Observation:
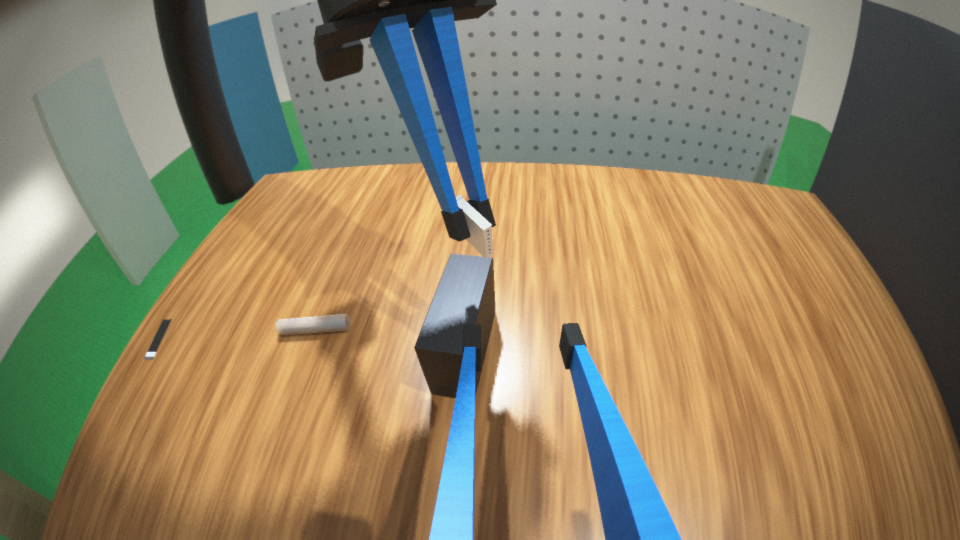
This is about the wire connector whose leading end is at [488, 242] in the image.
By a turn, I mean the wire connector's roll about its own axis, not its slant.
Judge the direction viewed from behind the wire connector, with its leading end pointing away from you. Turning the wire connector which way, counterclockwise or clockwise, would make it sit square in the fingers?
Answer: Counterclockwise
